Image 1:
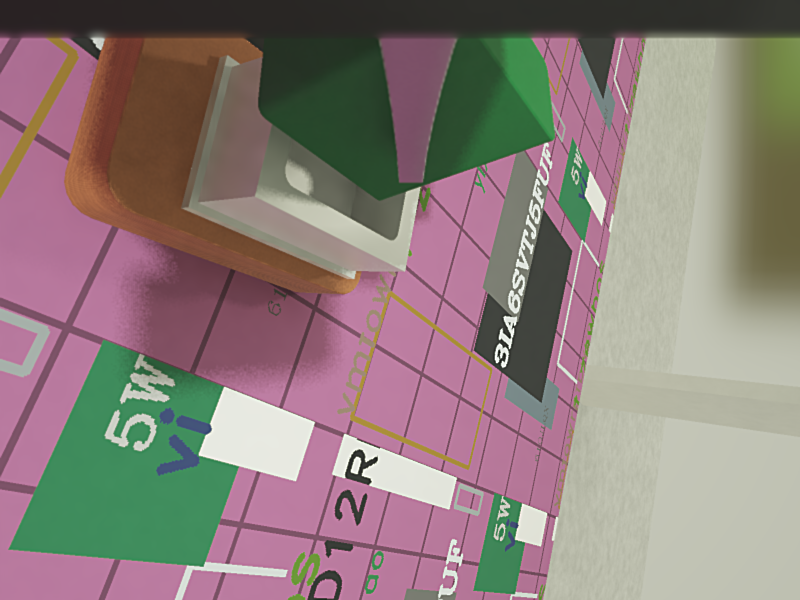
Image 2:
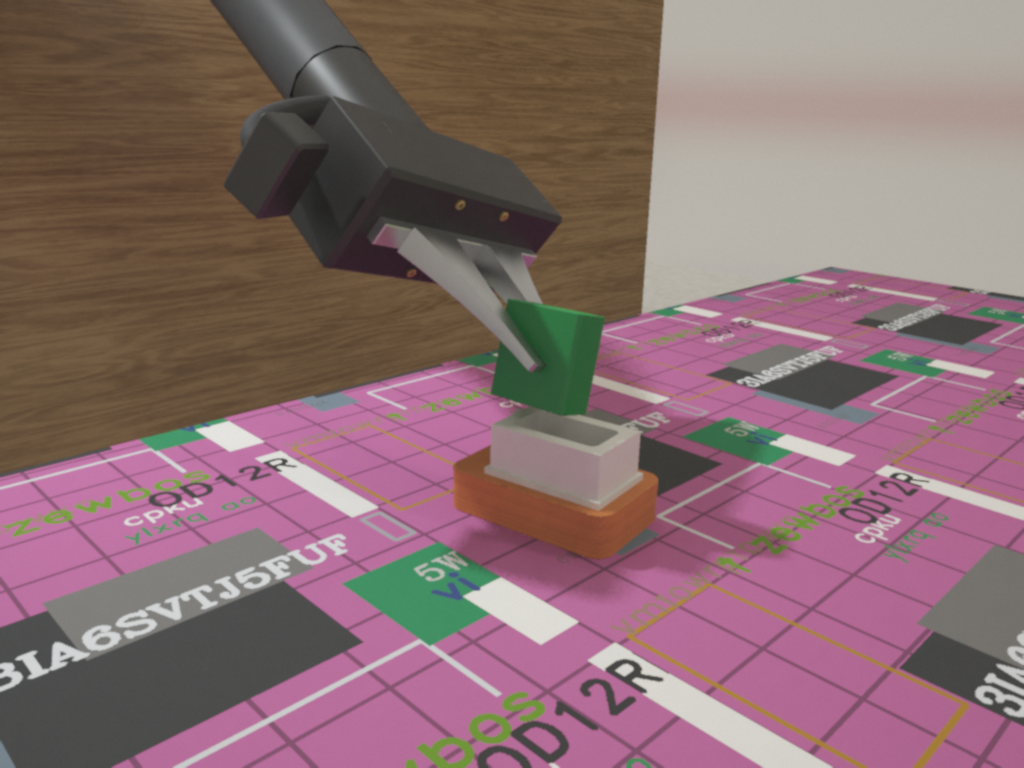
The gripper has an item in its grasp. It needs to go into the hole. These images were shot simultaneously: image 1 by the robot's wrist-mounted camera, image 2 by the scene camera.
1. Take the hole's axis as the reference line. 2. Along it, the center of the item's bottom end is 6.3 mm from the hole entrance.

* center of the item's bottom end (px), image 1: (328, 124)
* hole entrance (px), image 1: (354, 173)
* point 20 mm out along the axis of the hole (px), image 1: (417, 166)
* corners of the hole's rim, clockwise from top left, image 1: (303, 87), (410, 168), (396, 244), (282, 181)
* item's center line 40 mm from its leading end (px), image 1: (486, 53)
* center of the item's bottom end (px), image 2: (537, 404)
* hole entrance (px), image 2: (565, 427)
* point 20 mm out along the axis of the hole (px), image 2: (567, 386)
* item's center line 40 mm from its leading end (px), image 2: (553, 319)
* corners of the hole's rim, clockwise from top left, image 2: (510, 423), (539, 410), (621, 431), (594, 447)
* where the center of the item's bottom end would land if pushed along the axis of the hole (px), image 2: (537, 416)
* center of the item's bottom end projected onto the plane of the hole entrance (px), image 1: (309, 128)

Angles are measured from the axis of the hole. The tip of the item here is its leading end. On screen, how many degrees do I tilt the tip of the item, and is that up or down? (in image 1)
11.3°, up

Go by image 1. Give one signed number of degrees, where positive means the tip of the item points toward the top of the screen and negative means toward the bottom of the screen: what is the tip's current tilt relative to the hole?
-11.3

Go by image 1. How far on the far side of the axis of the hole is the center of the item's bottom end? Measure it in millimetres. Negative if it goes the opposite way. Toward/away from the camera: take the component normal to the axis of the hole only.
-13.4

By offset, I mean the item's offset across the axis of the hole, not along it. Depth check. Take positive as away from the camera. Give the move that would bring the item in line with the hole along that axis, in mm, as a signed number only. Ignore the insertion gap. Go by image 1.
+13.4

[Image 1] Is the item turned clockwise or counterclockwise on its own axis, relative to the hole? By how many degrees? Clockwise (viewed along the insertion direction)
clockwise, 2.6°

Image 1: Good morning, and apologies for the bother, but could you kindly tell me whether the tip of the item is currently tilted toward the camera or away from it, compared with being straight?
Toward

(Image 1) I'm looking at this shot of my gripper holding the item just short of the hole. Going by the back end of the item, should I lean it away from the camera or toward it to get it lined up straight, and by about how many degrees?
Toward the camera, 8.5°

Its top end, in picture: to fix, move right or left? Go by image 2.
left

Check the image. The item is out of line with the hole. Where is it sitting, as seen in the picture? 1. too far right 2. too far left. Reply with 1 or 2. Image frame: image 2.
2
